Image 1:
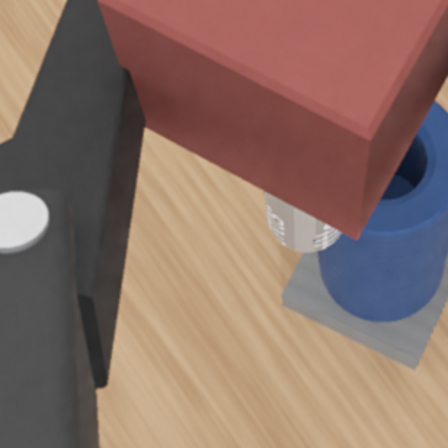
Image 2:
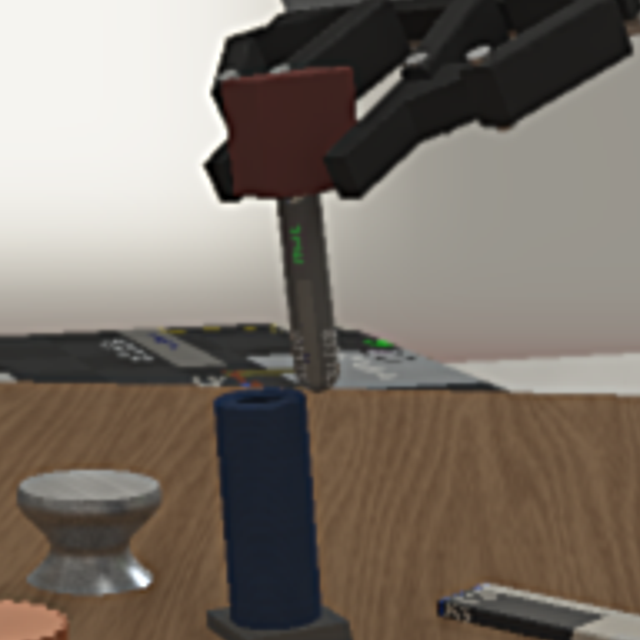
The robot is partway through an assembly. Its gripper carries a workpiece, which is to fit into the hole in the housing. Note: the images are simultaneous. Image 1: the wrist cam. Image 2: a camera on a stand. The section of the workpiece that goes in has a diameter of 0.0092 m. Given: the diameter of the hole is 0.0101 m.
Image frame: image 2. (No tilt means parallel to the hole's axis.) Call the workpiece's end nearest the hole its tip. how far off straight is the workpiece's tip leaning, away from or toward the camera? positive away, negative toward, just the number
-2°

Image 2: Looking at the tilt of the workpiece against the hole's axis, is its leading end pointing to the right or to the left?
right

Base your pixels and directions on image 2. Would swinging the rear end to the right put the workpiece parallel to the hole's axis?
yes
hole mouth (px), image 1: (384, 156)
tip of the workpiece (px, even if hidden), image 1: (307, 222)
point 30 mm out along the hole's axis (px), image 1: (388, 50)
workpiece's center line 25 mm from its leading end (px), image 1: (307, 148)
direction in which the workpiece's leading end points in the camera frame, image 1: [0.00, 0.40, 0.92]
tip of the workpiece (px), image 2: (319, 392)
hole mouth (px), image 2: (259, 396)
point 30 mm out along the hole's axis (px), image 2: (248, 251)
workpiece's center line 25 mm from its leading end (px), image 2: (306, 270)
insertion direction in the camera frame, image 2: [0.09, 0.99, 0.14]
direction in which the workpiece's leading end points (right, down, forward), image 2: [0.12, 0.99, 0.11]
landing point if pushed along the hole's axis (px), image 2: (319, 392)
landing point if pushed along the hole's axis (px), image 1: (307, 222)
